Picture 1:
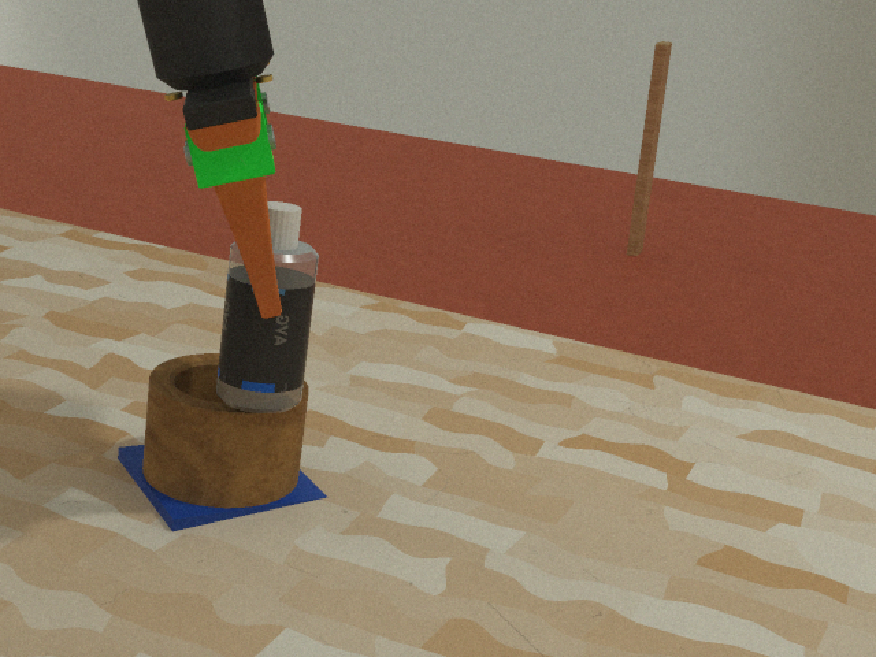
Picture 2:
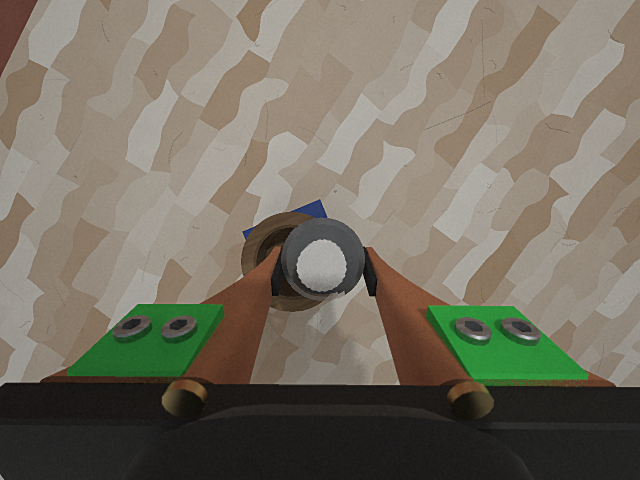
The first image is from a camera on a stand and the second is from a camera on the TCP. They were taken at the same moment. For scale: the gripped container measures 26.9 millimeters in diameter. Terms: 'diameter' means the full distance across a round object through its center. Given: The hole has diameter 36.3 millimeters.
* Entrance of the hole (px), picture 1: (230, 381)
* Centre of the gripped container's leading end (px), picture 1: (258, 399)
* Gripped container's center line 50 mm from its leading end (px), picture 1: (275, 247)
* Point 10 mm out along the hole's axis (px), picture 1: (232, 352)
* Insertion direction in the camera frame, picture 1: [-0.14, 0.94, 0.31]
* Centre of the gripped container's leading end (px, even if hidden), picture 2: (325, 246)
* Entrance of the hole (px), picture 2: (291, 262)
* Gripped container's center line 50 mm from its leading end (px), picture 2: (322, 260)
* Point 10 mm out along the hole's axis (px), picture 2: (288, 266)
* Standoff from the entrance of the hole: 1 mm
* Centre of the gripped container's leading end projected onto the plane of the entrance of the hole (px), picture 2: (325, 245)
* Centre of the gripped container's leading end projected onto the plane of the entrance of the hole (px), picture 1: (257, 403)
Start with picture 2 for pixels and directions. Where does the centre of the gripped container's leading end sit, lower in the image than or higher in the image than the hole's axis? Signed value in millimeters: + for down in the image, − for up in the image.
-9
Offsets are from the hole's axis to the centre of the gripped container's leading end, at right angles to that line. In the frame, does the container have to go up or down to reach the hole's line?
It has to go down in the frame.
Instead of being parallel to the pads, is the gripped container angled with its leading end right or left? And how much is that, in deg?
Right, 2 degrees
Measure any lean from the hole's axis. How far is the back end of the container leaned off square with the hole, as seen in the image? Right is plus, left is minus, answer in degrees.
-2°
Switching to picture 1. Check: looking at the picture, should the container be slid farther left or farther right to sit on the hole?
Farther left
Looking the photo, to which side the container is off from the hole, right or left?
Right
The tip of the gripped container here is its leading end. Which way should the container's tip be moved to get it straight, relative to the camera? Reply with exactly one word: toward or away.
away
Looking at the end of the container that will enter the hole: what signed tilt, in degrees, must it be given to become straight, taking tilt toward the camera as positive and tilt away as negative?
-2°
